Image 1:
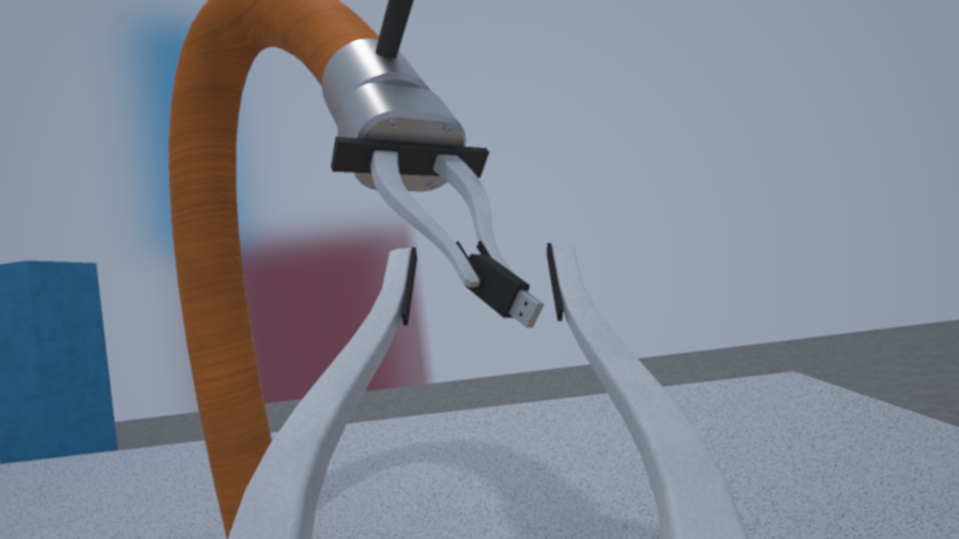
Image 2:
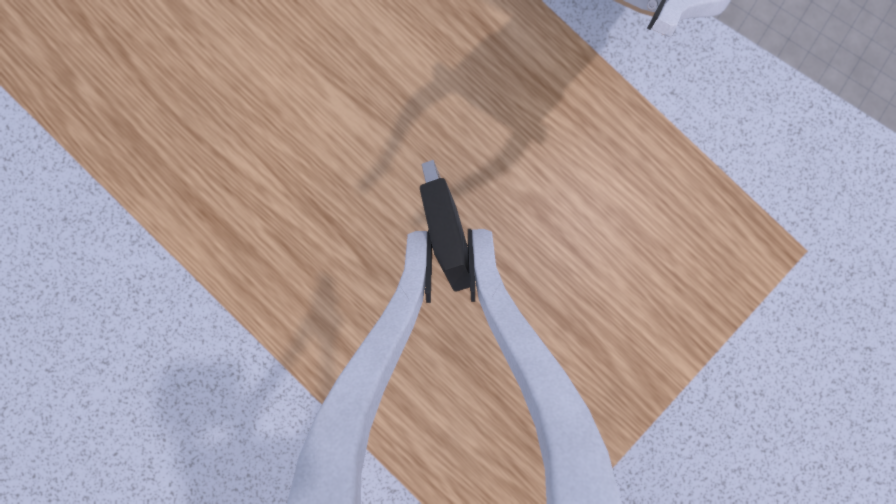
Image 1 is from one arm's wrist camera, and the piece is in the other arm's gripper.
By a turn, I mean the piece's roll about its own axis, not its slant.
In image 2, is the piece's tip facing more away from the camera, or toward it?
Away

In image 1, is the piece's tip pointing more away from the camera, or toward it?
Toward

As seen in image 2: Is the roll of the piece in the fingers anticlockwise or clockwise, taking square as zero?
Anticlockwise
